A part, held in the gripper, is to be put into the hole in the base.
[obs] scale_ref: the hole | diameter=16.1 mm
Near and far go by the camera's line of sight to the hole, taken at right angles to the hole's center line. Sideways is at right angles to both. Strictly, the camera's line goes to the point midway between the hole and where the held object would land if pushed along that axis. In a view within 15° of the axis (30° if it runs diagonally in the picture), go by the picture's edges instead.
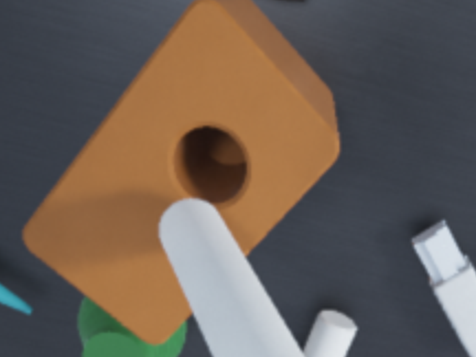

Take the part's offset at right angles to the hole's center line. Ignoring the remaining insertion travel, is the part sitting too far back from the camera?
Yes.
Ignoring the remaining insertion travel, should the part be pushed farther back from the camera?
No.
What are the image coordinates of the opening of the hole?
(209, 167)
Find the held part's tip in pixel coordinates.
(190, 228)
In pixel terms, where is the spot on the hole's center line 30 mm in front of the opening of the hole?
(189, 203)
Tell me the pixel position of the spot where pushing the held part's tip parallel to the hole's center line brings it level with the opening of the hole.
(193, 220)
